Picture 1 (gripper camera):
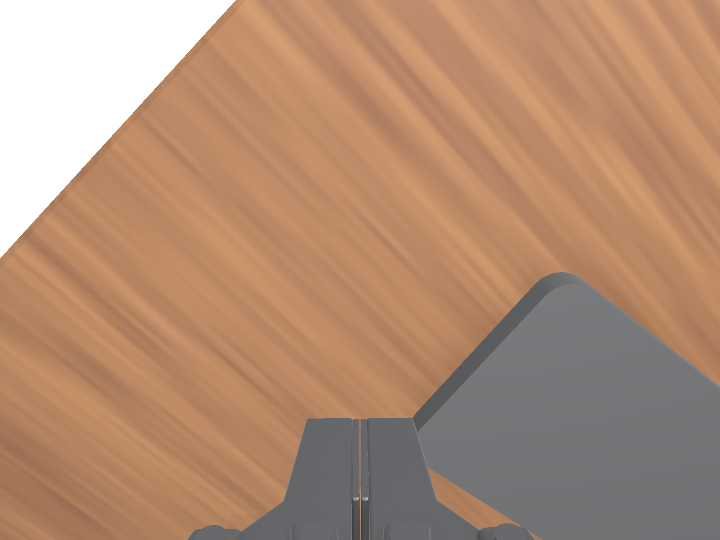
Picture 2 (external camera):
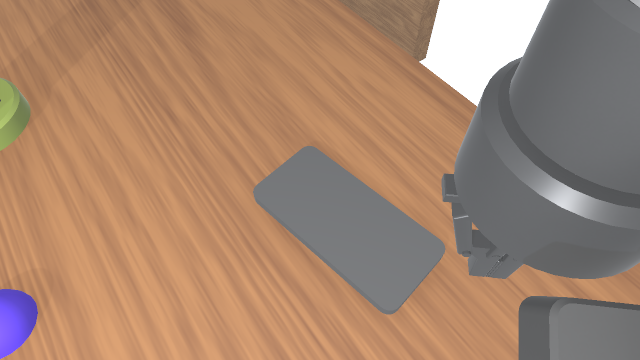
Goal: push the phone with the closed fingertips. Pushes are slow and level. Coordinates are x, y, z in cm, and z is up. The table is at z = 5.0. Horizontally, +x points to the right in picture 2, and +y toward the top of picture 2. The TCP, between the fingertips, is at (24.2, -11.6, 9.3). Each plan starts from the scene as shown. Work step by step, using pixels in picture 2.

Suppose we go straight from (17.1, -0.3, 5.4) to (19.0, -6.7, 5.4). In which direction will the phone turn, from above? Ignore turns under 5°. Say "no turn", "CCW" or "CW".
Center of mass: (344, 220)
Path: (354, 158) to (384, 227)
Looking along the push, its line passes 2.6 cm left of the center of mass.
Pushing on the left turns it clockwise.
Answer: CW

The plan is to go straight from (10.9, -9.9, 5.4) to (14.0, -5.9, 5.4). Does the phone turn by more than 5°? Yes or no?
Center of mass: (344, 220)
Path: (271, 268) to (316, 217)
Looking along the push, its line passes 1.8 cm left of the center of mass.
Pushing on the left turns it clockwise.
Answer: Yes

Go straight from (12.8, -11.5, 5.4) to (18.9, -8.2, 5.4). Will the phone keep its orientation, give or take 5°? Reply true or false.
Center of mass: (344, 220)
Path: (298, 290) to (384, 245)
Looking along the push, its line passes 3.1 cm right of the center of mass.
Pushing on the right turns it counterclockwise.
Answer: false

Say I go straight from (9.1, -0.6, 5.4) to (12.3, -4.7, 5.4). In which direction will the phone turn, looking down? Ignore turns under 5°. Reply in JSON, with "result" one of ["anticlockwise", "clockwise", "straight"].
Center of mass: (344, 220)
Path: (257, 161) to (294, 203)
Looking along the push, its line passes 2.1 cm right of the center of mass.
Pushing on the right turns it counterclockwise.
Answer: {"result": "anticlockwise"}

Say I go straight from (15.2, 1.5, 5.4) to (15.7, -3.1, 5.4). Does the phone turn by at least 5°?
Center of mass: (344, 220)
Path: (331, 141) to (338, 185)
The line of the push goes through the center of mass.
The fingertip meets that side 50° from head-on, so it slides along it, and the force ends up right of the center of mass.
That turns it counterclockwise.
Answer: Yes.
